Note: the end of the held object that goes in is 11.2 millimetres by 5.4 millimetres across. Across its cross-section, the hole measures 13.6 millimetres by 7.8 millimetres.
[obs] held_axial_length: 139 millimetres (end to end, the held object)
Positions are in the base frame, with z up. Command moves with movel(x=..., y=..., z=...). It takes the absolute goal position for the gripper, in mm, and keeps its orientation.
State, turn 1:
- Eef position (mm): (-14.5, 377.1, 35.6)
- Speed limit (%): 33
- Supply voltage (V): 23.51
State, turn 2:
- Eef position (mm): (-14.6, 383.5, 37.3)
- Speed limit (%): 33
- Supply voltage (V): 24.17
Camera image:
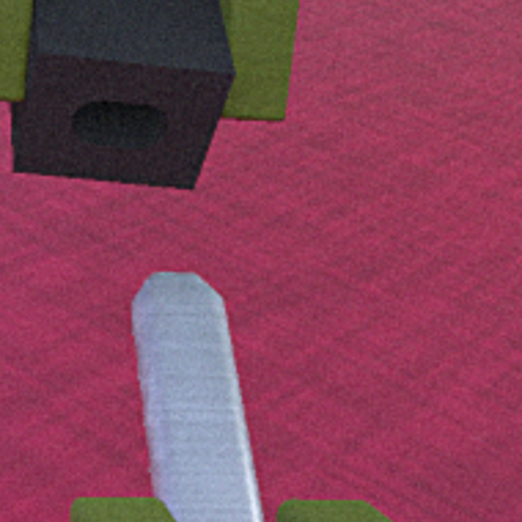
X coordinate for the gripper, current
-14.6 mm

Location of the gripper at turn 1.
(-14.5, 377.1, 35.6)
